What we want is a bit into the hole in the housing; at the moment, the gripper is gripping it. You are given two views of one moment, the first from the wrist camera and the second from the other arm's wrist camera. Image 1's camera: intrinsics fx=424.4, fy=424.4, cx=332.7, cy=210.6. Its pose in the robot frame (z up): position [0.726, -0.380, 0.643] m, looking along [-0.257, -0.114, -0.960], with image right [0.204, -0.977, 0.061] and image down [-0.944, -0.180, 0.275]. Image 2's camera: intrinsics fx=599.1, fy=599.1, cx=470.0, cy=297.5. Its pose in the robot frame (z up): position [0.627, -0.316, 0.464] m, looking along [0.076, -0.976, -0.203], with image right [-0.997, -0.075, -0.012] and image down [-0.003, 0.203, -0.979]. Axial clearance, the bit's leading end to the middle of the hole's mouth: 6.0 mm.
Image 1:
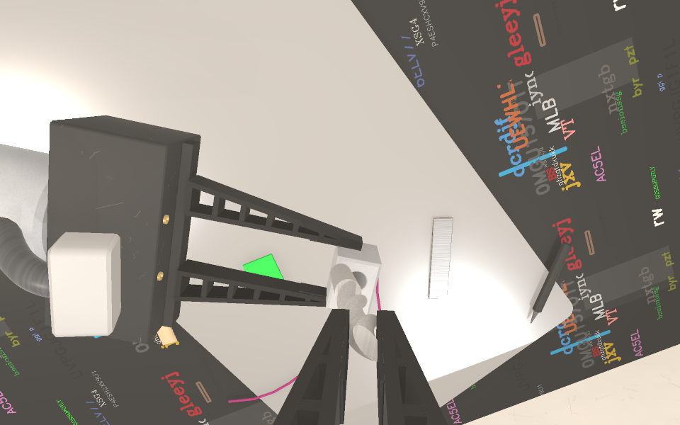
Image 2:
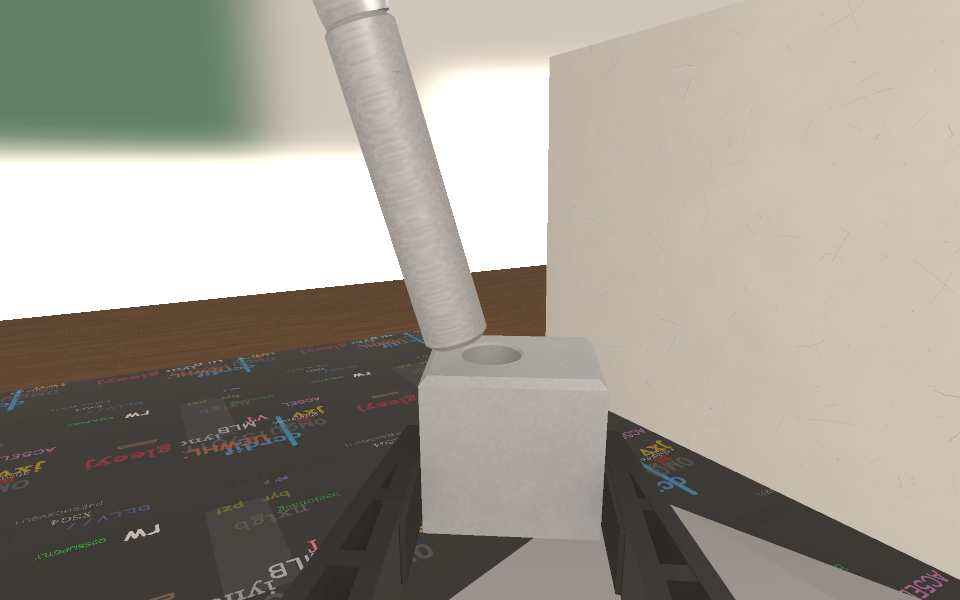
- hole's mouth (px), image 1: (356, 281)
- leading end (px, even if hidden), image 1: (340, 273)
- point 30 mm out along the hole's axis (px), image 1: (359, 308)
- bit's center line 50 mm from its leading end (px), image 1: (347, 291)
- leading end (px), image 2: (457, 340)
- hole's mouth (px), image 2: (491, 352)
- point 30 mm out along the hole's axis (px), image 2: (491, 195)
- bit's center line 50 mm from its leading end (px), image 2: (364, 43)
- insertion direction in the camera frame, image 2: [0.01, 0.96, 0.27]
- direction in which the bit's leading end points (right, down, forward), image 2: [0.28, 0.93, 0.25]
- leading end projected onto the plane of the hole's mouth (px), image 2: (458, 372)
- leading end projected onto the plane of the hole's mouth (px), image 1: (340, 269)
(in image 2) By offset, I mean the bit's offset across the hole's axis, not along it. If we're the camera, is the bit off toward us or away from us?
toward us
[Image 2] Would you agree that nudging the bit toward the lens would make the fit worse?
Yes
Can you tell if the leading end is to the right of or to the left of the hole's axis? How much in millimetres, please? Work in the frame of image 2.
left, 6.1 mm
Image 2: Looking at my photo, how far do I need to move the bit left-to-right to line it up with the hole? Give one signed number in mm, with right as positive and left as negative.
+6.1 mm
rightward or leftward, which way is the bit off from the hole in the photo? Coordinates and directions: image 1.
leftward
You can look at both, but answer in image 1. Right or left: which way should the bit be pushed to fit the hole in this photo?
It should be pushed to the right.
